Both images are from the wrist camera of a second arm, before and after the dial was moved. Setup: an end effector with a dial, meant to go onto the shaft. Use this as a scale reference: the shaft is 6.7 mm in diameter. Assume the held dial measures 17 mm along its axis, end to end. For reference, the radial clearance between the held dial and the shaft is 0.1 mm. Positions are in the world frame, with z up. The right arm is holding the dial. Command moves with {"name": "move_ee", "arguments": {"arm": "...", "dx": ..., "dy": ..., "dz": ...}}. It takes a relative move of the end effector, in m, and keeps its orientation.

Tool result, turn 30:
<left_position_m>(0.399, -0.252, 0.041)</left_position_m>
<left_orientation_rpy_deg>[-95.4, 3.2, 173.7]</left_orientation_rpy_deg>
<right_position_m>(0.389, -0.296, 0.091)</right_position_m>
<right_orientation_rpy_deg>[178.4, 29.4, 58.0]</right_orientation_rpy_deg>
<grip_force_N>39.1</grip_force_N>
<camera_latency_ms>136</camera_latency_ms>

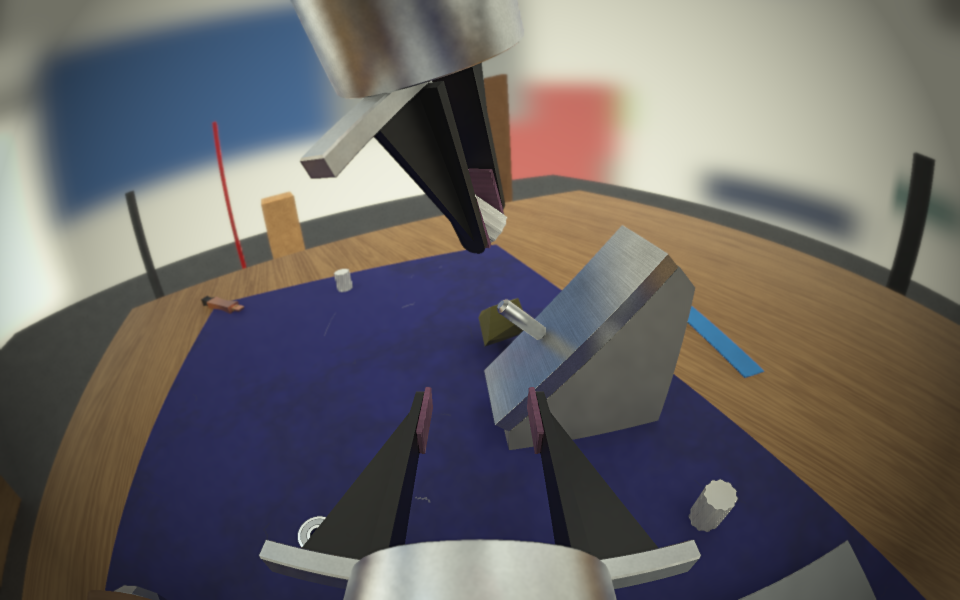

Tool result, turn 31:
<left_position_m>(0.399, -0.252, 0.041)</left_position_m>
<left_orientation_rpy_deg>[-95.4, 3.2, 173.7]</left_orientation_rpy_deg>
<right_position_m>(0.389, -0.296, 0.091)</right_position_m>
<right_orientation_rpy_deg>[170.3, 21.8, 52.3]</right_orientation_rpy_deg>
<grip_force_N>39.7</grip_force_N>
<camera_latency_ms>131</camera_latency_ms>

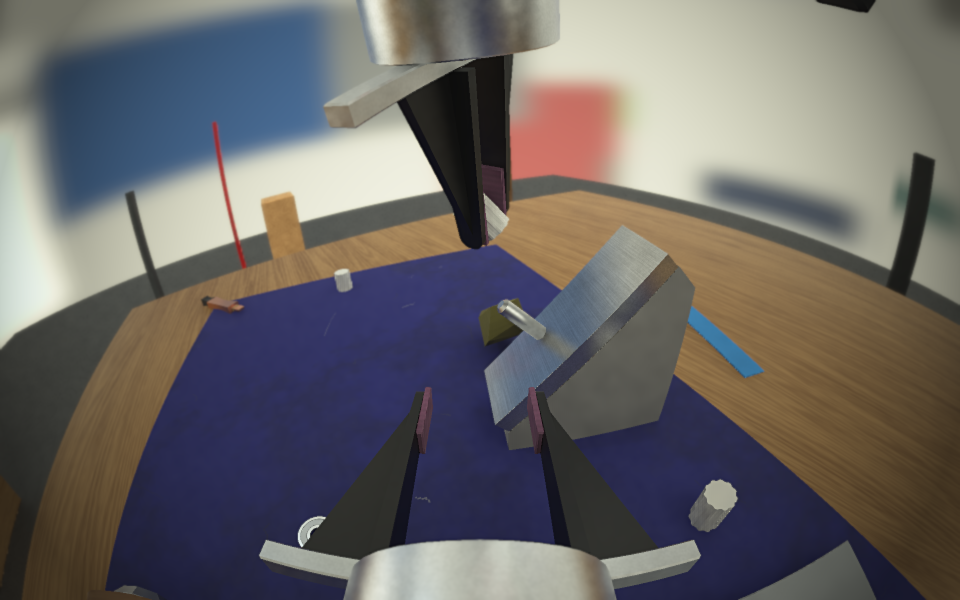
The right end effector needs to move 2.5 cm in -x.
{"name": "move_ee", "arguments": {"arm": "right", "dx": -0.025, "dy": 0.000, "dz": 0.000}}

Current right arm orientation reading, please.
[170.3, 21.8, 52.3]
